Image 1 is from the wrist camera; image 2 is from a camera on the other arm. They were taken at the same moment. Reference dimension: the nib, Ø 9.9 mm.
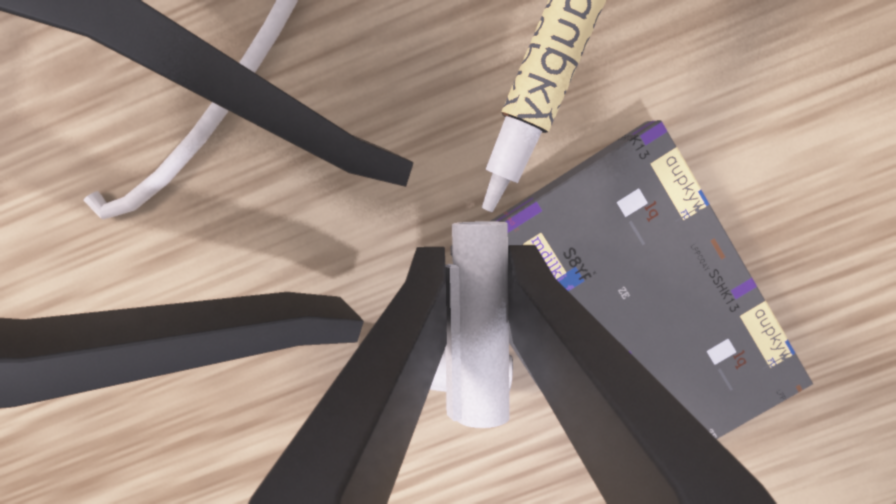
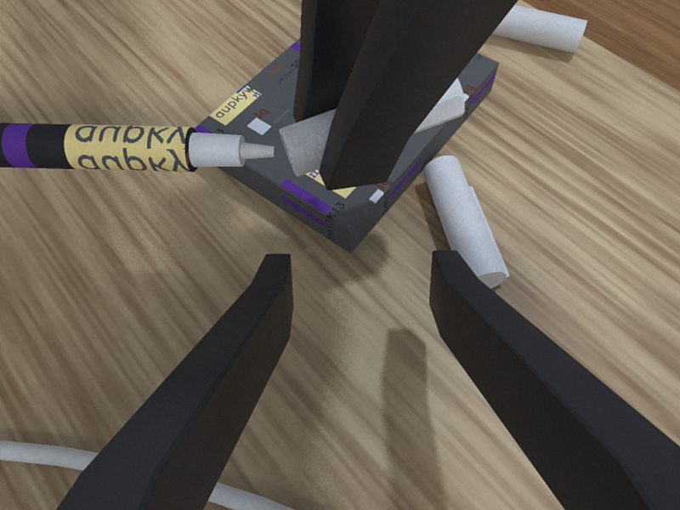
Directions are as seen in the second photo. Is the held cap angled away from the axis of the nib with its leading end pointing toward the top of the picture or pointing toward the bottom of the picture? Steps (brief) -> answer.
Leading end at (287, 153)
50 mm back along its center line: (446, 95)
If it were straight, that would be at (462, 157)
The difference has a component of 63.6 px toward the top of the picture
At about 3.54 px/mm, that's 63.6 / 3.54 = 18.0 mm
Its back end leans asin(18.0 / 50) = 21° that way, so its leading end points toward the bottom of the picture
So: down
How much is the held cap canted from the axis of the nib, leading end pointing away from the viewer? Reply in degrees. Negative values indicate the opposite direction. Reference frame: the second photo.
-12
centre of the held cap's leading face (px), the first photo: (479, 223)
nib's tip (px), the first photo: (487, 209)
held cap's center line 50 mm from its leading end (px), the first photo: (482, 408)
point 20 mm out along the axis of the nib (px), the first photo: (457, 279)
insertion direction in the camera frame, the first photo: [0.38, -0.91, -0.17]
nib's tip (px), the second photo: (274, 151)
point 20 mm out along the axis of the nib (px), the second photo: (343, 153)
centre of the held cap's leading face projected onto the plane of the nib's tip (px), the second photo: (274, 153)
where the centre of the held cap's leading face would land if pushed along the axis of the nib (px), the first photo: (485, 209)
